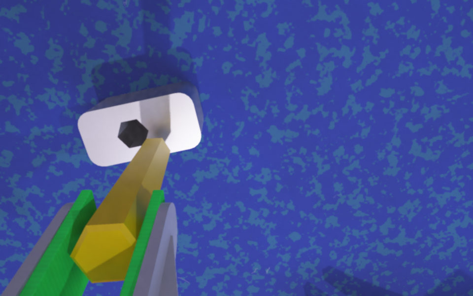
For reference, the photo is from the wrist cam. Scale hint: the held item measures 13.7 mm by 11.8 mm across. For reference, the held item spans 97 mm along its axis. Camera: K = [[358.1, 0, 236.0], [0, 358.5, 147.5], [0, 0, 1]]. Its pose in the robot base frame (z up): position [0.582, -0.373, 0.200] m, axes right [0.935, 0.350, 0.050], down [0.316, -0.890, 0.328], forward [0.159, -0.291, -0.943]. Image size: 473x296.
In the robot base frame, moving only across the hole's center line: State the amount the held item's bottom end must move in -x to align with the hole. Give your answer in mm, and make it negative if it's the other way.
12.9
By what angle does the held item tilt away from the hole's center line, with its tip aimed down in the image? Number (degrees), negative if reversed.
8
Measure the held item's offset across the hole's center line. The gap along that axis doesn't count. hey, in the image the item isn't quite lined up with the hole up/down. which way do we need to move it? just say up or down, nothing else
up
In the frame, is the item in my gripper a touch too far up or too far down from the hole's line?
down
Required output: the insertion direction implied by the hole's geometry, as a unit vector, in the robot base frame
[0.00, 0.00, -1.00]
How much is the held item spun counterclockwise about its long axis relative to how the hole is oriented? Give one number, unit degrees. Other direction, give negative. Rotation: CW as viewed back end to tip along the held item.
-11
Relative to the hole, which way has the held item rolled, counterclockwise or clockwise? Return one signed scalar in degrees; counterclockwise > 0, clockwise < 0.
-11
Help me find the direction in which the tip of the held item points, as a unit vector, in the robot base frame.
[-0.02, -0.15, -0.99]
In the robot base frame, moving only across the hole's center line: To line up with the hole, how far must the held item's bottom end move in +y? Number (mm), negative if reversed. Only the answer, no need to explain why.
0.5
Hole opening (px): [132, 133]
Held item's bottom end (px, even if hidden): [155, 150]
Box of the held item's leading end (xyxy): [143, 139, 167, 161]
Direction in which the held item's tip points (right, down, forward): [-0.13, -0.20, 0.97]
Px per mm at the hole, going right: 2.1
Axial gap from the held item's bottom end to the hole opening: 10.5 mm
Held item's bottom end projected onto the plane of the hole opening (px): [159, 143]
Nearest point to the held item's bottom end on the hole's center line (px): [127, 140]
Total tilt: 9°
